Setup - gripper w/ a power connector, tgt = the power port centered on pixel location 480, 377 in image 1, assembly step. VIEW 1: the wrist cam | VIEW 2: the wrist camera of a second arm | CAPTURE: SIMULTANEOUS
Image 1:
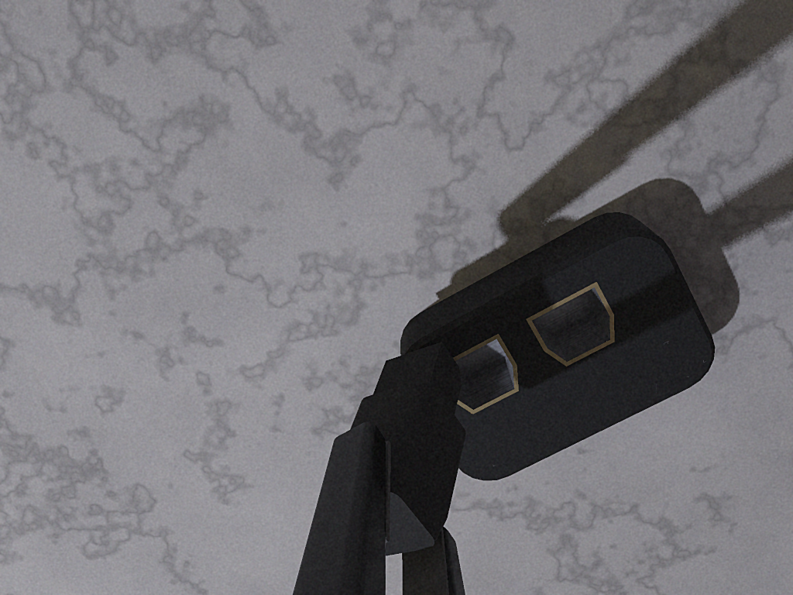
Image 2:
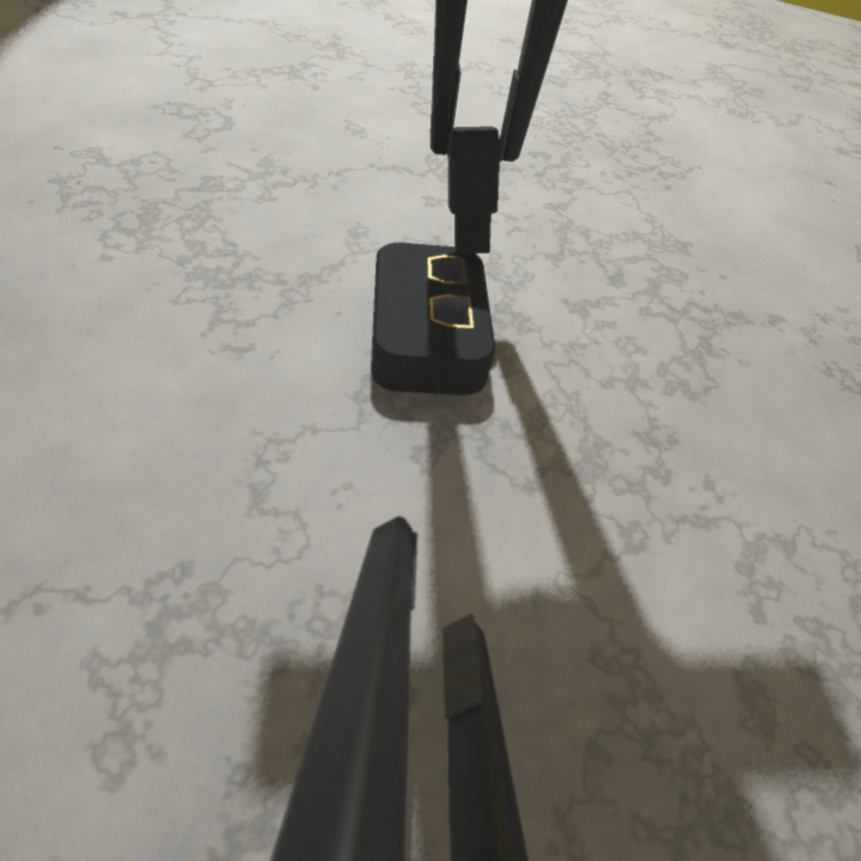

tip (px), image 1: (428, 371)
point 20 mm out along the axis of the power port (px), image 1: (490, 420)
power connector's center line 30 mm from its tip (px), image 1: (396, 472)
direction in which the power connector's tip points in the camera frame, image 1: [0.24, -0.58, 0.78]
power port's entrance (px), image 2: (447, 269)
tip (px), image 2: (471, 248)
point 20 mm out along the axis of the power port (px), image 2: (455, 223)
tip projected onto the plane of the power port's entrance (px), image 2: (469, 257)
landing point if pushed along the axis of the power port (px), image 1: (427, 363)
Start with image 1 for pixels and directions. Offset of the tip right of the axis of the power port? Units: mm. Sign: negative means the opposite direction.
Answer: -11.5
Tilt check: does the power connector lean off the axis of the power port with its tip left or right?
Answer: right
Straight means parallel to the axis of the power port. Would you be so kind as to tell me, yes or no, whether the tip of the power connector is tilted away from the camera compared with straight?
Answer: No
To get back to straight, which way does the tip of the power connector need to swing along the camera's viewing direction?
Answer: Away from the camera
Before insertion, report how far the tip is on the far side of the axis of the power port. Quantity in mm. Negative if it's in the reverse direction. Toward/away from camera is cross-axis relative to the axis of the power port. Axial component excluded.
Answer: -5.7
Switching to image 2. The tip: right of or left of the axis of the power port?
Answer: right
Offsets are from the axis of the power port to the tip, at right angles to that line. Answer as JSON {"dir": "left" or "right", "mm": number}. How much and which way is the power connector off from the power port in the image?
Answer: {"dir": "right", "mm": 7.8}
